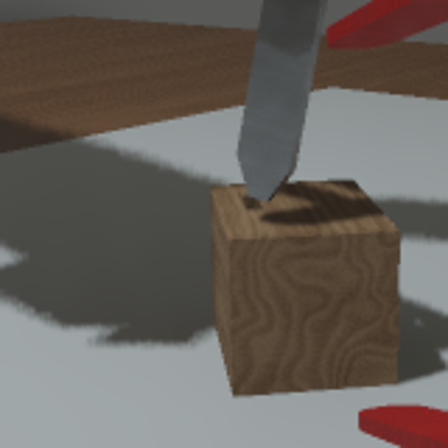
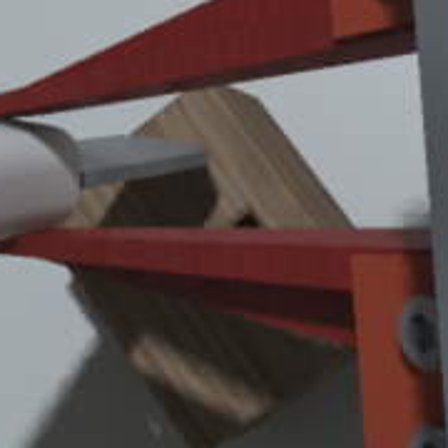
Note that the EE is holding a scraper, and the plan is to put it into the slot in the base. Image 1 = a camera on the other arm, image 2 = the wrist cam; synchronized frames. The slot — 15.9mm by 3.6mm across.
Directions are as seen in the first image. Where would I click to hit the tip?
(258, 198)
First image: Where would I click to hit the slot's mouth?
(253, 200)
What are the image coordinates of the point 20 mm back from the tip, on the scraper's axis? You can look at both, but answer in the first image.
(275, 106)
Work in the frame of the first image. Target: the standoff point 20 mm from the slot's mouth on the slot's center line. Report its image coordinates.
(251, 114)
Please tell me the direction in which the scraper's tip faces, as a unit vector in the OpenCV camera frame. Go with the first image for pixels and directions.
[-0.19, 0.96, 0.23]
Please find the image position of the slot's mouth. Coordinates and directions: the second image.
(270, 261)
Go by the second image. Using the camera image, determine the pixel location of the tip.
(186, 145)
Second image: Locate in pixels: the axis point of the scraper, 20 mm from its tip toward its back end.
(124, 155)
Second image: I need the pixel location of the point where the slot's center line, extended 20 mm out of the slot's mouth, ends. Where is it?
(236, 263)
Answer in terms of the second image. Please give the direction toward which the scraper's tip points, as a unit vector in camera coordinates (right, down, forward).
[0.55, -0.10, 0.83]
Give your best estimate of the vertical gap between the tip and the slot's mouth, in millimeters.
5
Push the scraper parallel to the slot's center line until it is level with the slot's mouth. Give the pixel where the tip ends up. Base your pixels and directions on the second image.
(196, 148)
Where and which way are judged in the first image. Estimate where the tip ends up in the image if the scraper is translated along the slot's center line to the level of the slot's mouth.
(259, 223)
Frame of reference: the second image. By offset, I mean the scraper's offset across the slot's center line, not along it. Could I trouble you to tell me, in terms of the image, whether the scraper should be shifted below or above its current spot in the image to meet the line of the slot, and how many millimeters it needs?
Below, 17 mm
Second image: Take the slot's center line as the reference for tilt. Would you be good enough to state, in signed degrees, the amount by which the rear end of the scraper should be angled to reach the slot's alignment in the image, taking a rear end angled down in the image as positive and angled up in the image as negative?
-7.4°
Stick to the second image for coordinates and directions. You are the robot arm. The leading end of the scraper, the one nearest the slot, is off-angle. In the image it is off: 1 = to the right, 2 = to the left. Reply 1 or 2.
1
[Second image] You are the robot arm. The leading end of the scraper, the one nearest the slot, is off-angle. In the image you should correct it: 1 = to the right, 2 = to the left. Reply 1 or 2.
2
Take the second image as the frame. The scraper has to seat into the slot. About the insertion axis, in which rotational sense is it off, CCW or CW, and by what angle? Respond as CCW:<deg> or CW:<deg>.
CCW:42.9
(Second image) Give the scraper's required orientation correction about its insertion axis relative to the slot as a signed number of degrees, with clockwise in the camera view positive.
42.9°
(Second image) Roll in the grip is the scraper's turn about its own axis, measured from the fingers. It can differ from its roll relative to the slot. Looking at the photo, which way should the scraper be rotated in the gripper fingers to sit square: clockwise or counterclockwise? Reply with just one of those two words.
counterclockwise
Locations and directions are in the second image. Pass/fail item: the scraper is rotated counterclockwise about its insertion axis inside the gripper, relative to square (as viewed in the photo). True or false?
False
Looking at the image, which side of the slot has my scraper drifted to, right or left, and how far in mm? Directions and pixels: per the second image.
Left, 11 mm
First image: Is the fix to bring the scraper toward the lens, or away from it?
Away from the lens, 21 mm.
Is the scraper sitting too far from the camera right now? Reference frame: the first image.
No
